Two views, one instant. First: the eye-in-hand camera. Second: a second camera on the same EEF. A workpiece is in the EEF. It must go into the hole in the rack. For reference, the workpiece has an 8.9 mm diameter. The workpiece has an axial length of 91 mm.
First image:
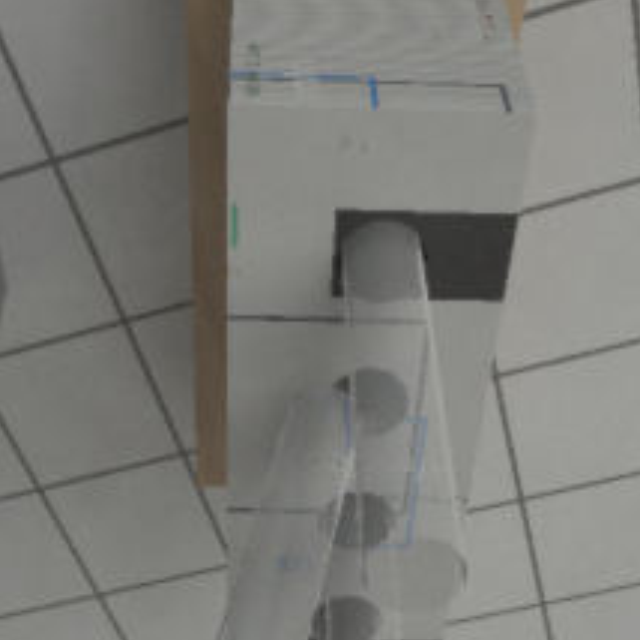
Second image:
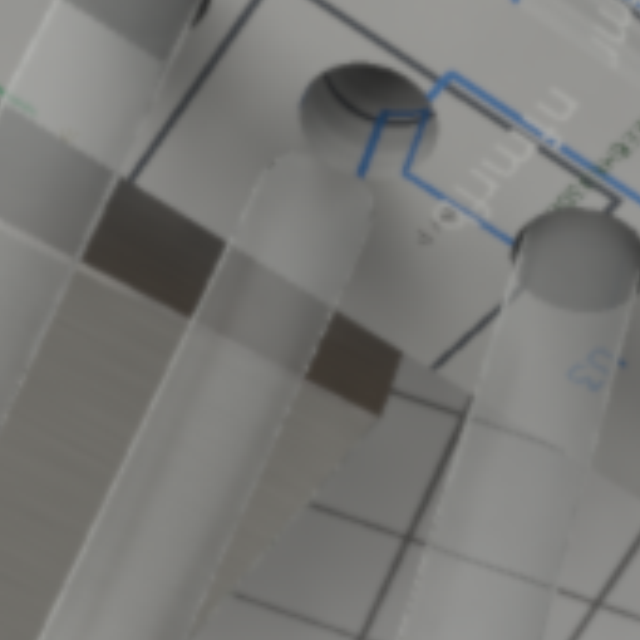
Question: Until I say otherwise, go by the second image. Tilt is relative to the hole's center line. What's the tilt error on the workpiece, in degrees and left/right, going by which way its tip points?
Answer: 3° right
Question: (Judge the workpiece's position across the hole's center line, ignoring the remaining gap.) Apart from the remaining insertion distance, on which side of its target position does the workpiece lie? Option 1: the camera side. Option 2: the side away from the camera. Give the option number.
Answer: 2
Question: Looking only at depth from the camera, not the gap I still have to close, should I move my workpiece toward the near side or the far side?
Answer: Toward the near side.
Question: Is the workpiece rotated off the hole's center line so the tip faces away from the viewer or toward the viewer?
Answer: Toward
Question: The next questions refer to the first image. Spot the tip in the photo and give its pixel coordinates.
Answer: (326, 415)
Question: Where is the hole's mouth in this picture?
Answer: (368, 403)
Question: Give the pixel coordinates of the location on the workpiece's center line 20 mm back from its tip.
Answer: (295, 522)
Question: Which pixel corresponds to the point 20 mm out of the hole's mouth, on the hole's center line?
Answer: (376, 512)
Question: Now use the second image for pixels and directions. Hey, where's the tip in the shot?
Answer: (320, 190)
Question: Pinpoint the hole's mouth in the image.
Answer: (368, 122)
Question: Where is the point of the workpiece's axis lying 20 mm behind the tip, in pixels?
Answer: (216, 416)
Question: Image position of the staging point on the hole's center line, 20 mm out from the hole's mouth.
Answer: (289, 325)
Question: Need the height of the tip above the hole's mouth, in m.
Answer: 0.003
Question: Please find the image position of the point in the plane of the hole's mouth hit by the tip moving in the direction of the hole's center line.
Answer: (330, 166)
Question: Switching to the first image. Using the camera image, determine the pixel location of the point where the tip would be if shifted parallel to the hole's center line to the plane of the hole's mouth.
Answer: (325, 402)
